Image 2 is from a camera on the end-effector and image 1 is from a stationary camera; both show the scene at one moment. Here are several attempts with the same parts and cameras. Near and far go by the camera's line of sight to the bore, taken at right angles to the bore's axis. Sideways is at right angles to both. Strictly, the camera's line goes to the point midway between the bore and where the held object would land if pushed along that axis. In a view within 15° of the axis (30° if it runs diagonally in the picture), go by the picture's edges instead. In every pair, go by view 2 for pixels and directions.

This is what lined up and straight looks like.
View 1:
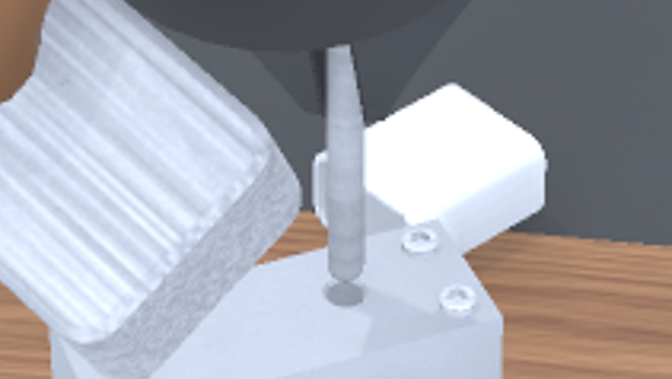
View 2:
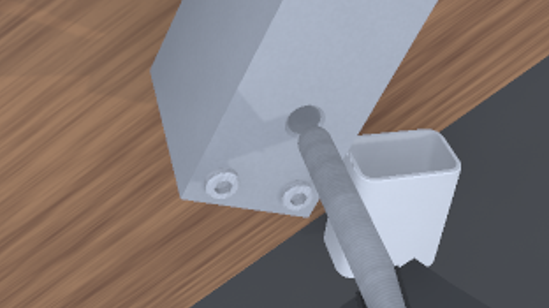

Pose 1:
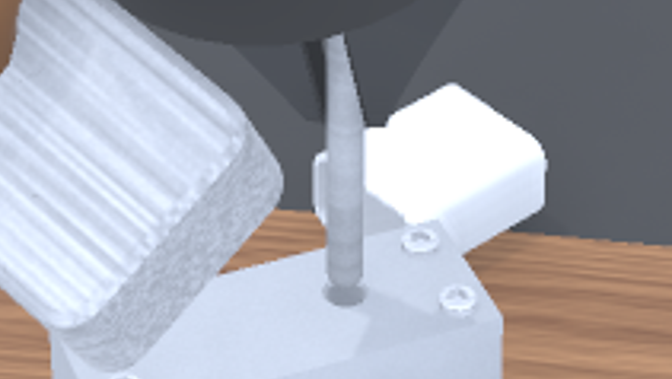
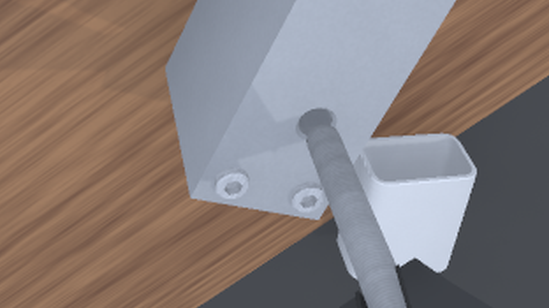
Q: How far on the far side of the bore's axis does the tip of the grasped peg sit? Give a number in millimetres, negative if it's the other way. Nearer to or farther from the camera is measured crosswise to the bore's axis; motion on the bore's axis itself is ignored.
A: 0

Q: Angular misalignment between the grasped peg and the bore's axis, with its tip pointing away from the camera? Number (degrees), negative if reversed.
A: 0.3

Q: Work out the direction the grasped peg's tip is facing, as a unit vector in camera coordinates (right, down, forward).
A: [-0.25, -0.52, 0.82]

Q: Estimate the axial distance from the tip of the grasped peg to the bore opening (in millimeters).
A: 2 mm

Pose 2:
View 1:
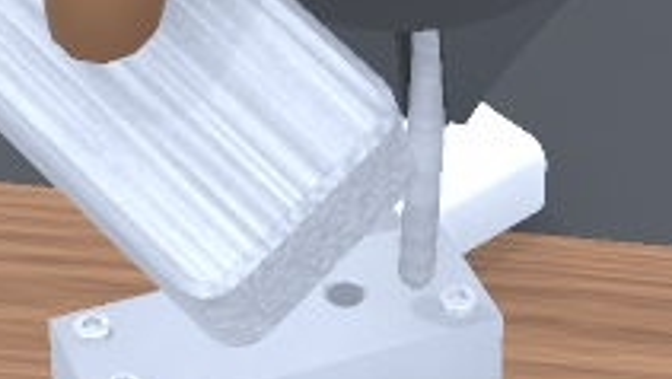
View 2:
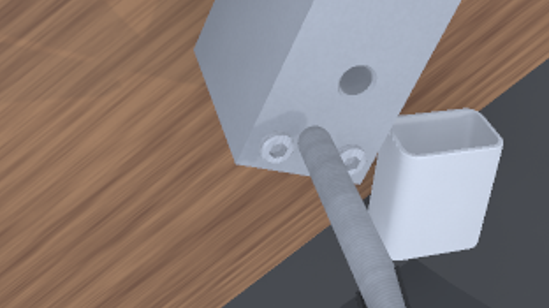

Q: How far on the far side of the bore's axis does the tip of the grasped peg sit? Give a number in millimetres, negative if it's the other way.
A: 1

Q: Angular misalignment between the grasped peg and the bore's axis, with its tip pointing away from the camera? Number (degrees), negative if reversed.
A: -2.2

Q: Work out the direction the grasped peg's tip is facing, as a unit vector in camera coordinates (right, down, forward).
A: [-0.29, -0.51, 0.81]

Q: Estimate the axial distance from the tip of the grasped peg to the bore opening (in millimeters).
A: 4 mm

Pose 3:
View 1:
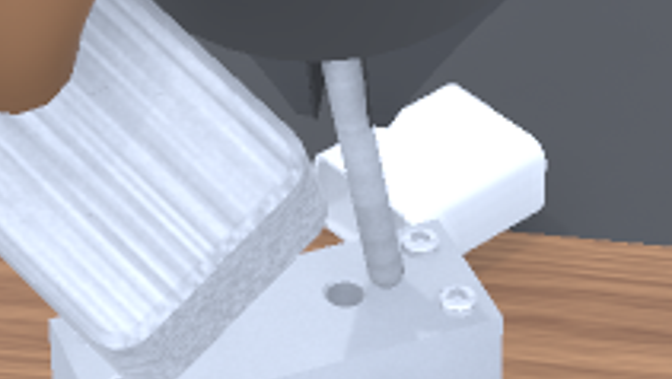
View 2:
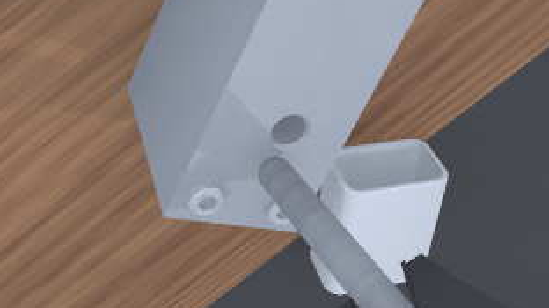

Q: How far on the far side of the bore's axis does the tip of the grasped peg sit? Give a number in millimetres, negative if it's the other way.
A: 4

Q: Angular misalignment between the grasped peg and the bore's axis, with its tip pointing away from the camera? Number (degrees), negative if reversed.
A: 2.3

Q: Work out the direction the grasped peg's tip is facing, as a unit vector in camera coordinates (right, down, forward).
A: [-0.47, -0.36, 0.80]

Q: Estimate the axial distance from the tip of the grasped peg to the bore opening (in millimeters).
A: 0 mm
